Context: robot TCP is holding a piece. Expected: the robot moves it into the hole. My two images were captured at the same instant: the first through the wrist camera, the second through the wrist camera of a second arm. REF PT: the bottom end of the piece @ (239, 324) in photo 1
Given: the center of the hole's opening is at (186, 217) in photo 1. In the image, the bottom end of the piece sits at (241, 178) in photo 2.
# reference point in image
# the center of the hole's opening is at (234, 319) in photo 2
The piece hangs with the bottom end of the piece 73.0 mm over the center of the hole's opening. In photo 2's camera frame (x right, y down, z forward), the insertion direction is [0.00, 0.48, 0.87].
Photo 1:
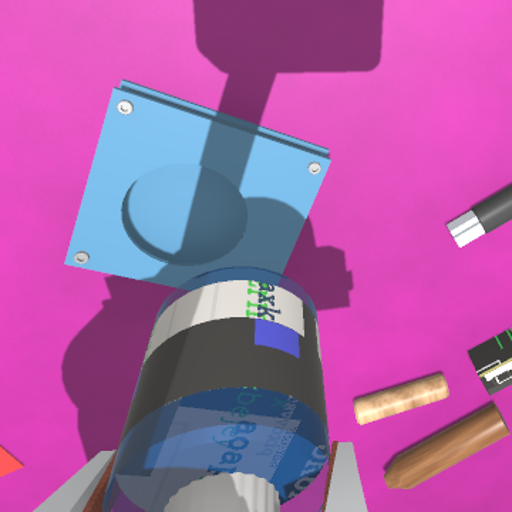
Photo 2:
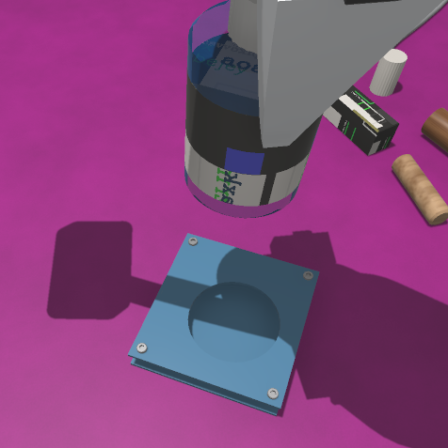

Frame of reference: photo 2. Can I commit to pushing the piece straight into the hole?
No. Shift the piece 7 mm to the right and 25 mm toward the viewer. Then guide it straight in.

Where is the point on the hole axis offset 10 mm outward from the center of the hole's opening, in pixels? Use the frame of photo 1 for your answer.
(182, 229)

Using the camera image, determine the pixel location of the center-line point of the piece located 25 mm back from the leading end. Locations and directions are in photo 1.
(233, 391)

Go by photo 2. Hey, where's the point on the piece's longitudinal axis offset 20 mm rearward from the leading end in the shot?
(248, 136)

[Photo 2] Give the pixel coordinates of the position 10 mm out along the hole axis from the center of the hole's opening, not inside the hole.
(235, 310)

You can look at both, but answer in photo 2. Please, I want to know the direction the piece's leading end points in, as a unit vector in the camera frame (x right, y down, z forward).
[-0.04, 0.49, 0.87]

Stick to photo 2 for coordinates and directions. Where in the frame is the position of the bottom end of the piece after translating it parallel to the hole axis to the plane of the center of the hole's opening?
(227, 279)

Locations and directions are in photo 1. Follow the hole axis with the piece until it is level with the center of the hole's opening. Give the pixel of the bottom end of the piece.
(250, 209)

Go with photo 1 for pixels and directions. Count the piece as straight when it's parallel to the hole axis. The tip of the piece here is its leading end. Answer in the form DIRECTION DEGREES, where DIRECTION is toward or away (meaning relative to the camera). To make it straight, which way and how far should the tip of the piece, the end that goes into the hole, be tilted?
away 2
